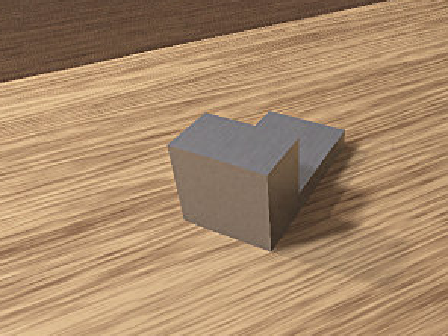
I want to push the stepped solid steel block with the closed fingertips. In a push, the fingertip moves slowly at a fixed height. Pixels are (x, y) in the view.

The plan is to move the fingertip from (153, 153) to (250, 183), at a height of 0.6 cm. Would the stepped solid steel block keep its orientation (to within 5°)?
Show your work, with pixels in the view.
In the view, it goes mostly right.
The center of mass is at (256, 171). Projected to the push's height, it's at (257, 186).
The push's line passes through the center of mass.
Pushing right, through the center of mass, slides it with almost no turn.
Answer: Yes
